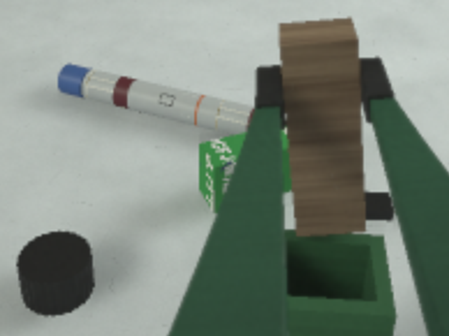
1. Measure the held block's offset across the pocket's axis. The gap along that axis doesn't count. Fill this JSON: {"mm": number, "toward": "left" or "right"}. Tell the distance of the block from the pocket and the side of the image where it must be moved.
{"mm": 1.3, "toward": "right"}
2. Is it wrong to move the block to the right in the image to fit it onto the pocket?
No
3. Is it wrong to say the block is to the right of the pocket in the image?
Yes
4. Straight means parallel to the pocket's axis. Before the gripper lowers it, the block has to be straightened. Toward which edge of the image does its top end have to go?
Right
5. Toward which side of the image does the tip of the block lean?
Right
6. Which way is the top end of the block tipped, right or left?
It's tipped left.
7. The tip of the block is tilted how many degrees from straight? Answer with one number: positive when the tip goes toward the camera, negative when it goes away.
+4°
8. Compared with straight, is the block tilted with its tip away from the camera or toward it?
It's tilted with its tip toward the camera.
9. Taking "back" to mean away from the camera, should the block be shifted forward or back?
forward
